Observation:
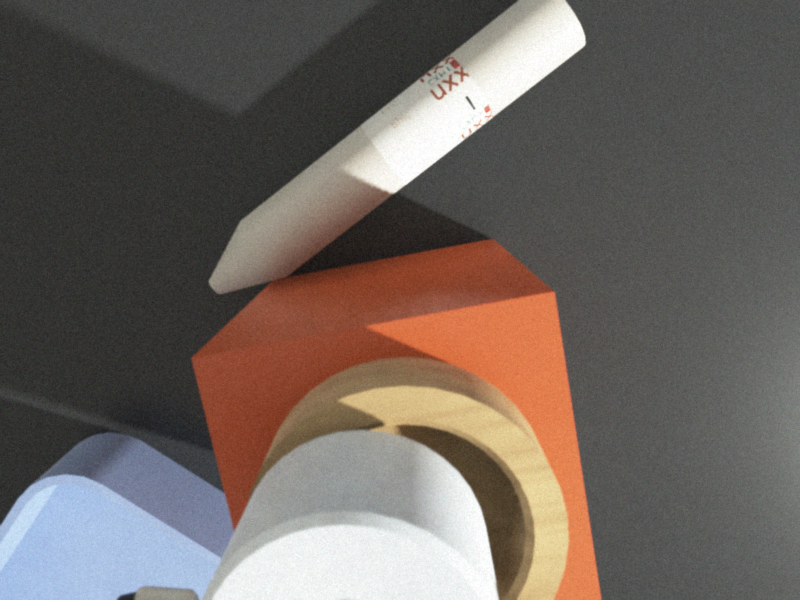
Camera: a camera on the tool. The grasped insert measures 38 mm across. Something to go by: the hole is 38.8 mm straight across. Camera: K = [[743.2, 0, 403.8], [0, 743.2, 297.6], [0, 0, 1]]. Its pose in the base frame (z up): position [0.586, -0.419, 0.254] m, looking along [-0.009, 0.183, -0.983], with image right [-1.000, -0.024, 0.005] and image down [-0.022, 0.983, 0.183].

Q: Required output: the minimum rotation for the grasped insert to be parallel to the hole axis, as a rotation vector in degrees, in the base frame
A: [0, -1, 0]

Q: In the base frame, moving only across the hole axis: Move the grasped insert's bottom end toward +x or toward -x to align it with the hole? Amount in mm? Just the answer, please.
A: -x, 6.6 mm

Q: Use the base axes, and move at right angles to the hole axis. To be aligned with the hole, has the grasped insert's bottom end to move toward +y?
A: yes

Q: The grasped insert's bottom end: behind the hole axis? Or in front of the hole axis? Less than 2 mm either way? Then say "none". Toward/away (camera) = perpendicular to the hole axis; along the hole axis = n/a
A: none

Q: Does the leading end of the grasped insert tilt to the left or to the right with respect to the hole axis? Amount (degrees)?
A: right, 1°

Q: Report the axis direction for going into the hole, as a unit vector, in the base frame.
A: [0.00, 0.00, -1.00]

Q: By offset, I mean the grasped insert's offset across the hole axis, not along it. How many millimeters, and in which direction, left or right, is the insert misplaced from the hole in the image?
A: 6.6 mm, left

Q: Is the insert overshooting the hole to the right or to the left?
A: left

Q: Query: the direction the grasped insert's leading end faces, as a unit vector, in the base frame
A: [-0.02, 0.00, -1.00]
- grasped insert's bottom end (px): (363, 546)
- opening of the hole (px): (406, 542)
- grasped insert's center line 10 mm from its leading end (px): (359, 582)
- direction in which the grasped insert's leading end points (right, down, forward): [0.02, -0.18, 0.98]
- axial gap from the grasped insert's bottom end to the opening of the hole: 3.8 mm
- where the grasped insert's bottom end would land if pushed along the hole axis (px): (365, 534)
